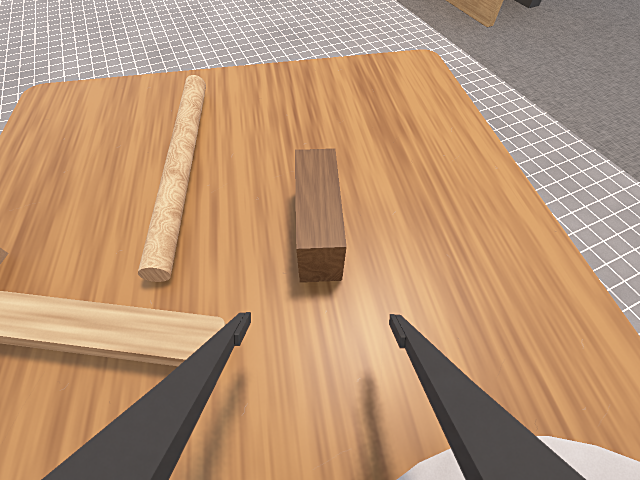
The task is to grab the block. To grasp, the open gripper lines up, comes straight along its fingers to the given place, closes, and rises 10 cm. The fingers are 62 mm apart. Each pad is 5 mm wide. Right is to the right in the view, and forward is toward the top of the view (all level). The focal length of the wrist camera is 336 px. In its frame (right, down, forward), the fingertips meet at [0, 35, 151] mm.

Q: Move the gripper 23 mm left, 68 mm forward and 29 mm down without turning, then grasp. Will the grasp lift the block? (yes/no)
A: no

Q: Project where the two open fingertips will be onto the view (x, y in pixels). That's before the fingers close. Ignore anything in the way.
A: [233, 230] and [331, 231]

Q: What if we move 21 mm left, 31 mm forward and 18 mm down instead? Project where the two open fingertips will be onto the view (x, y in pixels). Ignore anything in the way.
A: [224, 274] and [338, 276]

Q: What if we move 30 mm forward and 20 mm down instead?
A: [263, 277] and [376, 279]

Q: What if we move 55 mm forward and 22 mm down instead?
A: [267, 241] and [371, 242]

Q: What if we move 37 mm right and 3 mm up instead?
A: [332, 314] and [472, 316]

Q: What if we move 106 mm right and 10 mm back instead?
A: [491, 339] and [634, 341]

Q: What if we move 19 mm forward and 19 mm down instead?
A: [260, 295] and [378, 297]

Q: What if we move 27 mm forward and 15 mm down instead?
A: [261, 278] and [378, 280]

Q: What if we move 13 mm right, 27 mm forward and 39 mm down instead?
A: [290, 296] and [395, 298]
